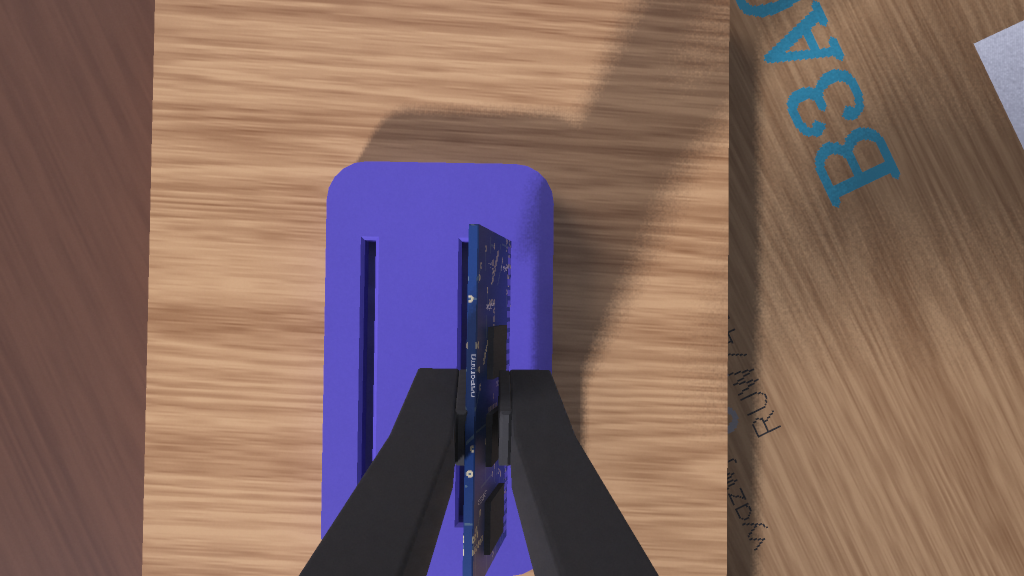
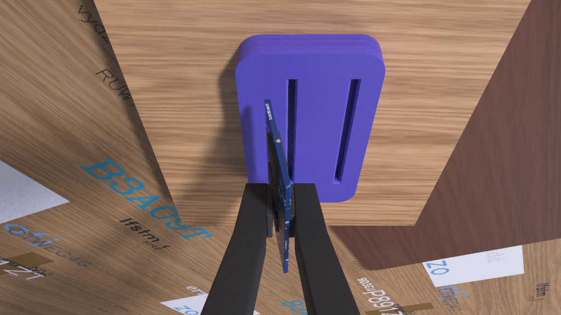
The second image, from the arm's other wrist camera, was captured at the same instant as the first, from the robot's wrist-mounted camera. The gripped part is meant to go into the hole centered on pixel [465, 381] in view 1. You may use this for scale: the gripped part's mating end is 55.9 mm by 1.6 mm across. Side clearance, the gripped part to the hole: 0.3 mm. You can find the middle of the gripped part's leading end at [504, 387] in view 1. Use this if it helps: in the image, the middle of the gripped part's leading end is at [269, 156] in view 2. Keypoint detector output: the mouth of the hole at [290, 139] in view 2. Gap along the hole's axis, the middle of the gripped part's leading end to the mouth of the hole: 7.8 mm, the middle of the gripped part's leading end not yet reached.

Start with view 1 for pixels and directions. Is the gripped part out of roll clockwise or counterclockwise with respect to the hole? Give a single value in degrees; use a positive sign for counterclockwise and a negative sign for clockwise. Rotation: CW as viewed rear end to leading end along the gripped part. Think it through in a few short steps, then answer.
Across its leading end, its midline runs from [502, 530] to [507, 245]
Matched to the hole, that would run from [503, 530] to [506, 245]
So it's rolled about 0°
=> 0
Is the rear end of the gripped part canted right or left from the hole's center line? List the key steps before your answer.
Leading end at [504, 387]
30 mm back along its center line: [473, 408]
If it were straight, that would be at [510, 409]
The difference has a component of 37.0 px left
At about 6.59 px/mm, that's 37.0 / 6.59 = 5.6 mm
Its rear end leans asin(5.6 / 30) = 11° that way, so its leading end points right
=> left
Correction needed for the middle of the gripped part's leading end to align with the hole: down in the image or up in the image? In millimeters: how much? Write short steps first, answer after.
Leading end at [504, 387], hole at [465, 381]
Gap along the axis ≈ 7.8 mm
Pushed straight in, it lands at [503, 383]
Its miss has a component of 1.7 px down in the image
Scale that way ≈ 4.99 px/mm
Offset = 1.7 / 4.99 = 0.3 mm
=> 0.3 mm up
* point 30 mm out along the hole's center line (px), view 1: [461, 400]
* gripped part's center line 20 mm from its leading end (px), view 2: [279, 204]
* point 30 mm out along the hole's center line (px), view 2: [291, 211]
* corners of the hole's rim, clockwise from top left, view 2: [288, 81], [295, 81], [292, 182], [287, 182]
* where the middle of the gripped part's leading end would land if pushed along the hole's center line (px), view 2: [269, 139]
